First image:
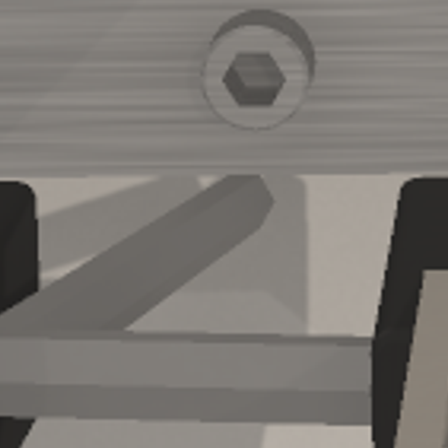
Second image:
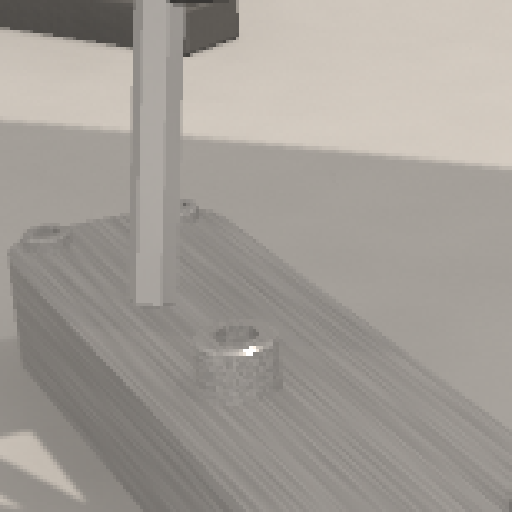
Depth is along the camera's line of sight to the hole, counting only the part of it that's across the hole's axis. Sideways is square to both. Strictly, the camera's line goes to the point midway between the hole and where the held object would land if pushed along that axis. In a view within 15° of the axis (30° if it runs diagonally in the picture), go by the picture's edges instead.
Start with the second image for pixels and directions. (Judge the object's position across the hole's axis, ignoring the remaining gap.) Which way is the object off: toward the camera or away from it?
Toward the camera, 3 mm.

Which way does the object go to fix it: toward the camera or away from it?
Away from the camera, 3 mm.

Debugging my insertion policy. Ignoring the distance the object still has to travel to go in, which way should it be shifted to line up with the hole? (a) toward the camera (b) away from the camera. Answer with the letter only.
b

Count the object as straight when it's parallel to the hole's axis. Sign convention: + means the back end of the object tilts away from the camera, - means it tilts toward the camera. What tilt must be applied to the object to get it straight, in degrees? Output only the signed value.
-9

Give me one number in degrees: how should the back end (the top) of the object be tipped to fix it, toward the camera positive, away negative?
+9°

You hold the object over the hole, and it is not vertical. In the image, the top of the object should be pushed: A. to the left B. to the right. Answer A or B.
A

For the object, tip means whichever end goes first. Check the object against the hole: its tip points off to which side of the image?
Left

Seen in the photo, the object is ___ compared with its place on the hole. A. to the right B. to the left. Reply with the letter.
B

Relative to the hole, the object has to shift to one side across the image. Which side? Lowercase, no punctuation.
right
